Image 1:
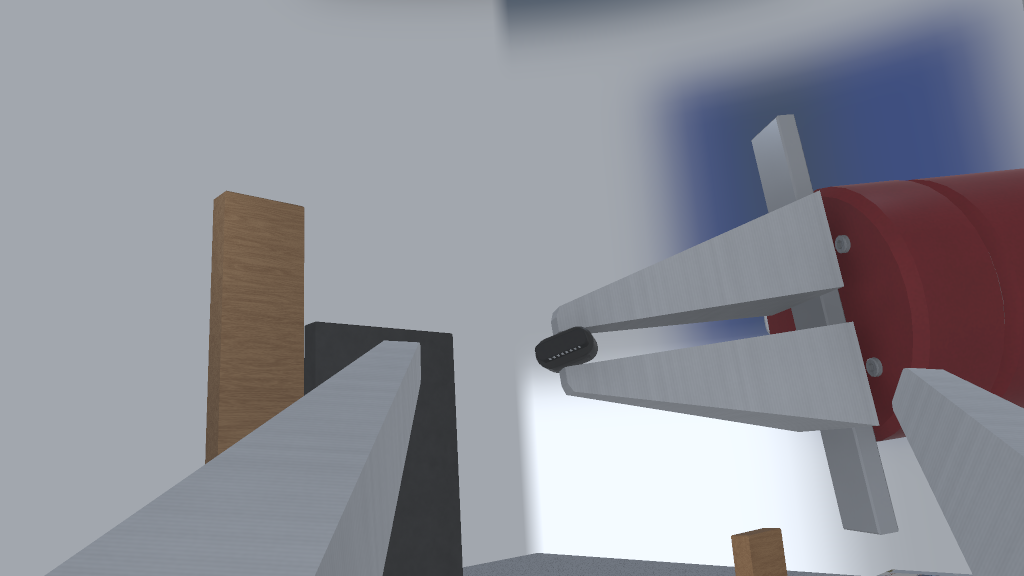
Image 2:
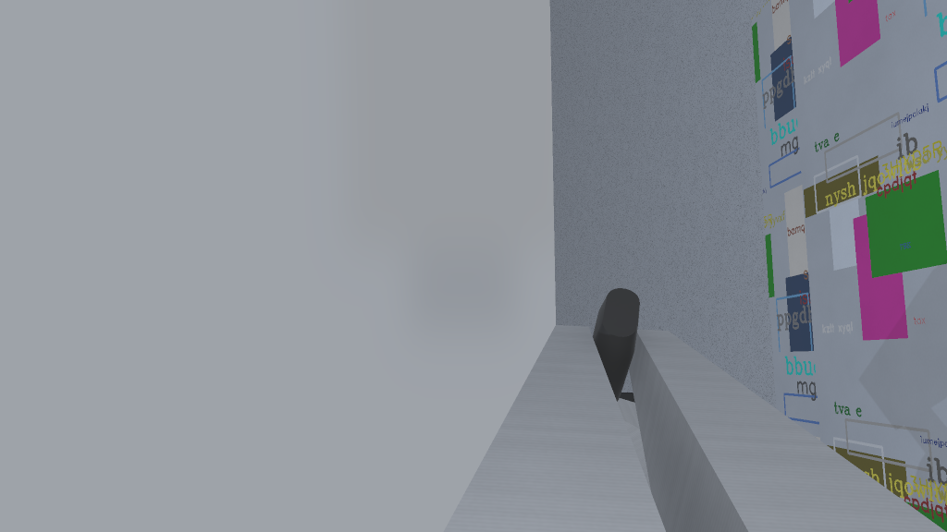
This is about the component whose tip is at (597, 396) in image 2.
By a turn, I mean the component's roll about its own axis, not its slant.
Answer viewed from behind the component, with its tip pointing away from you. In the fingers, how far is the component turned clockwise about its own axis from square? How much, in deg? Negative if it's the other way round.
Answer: 13
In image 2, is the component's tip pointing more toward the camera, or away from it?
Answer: away
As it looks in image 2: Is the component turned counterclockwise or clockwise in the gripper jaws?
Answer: clockwise
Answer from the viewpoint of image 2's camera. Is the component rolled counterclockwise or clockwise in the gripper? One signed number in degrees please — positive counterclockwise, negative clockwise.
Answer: -13
